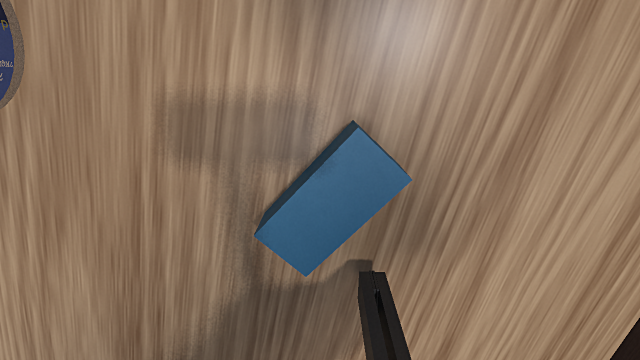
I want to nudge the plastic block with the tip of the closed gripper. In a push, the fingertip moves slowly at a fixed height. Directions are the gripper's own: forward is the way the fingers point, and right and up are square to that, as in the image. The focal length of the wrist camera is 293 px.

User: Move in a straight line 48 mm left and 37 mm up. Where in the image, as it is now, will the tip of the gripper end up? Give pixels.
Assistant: [278, 220]

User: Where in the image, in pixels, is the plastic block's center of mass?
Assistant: [329, 198]

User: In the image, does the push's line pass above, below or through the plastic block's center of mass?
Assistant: Below it

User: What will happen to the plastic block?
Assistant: It slides, and turns clockwise by about 45° (seen from above).

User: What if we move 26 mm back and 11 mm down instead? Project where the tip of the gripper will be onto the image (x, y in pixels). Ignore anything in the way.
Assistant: [377, 340]
